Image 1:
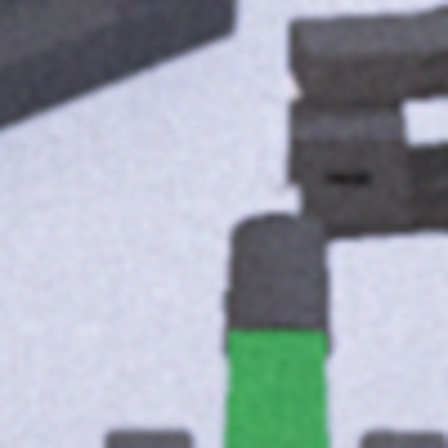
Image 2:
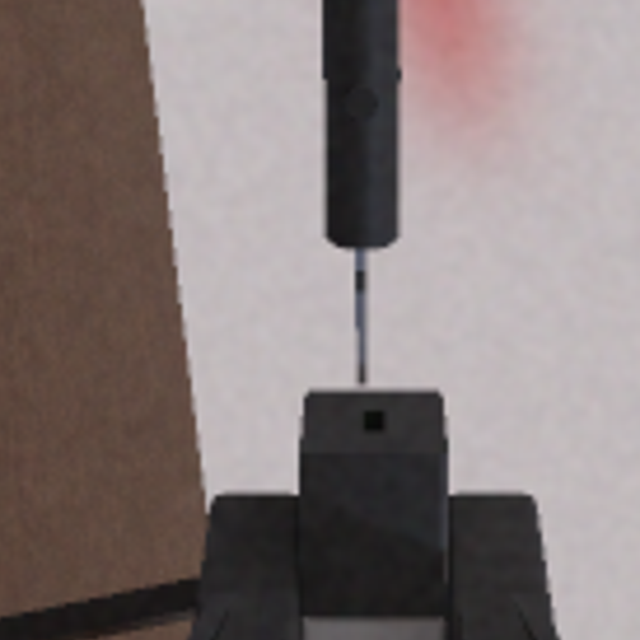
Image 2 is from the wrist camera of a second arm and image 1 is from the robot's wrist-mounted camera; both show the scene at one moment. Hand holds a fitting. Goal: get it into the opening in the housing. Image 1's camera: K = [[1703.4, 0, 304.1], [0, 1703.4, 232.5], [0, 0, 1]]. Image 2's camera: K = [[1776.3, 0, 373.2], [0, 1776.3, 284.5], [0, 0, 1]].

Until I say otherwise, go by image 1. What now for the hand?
Move the fitting 7.7 mm right. Then guide it straight in.
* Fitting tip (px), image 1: (278, 189)
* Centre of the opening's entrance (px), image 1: (348, 180)
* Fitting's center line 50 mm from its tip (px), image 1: (276, 444)
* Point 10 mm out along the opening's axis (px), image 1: (351, 220)
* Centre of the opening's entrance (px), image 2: (373, 420)
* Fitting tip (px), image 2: (362, 377)
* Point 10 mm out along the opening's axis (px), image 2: (373, 282)
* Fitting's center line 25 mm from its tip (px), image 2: (361, 39)
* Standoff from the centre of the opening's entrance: 0.7 mm
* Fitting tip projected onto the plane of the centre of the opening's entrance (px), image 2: (362, 386)
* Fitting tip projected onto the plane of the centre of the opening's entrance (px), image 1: (278, 186)
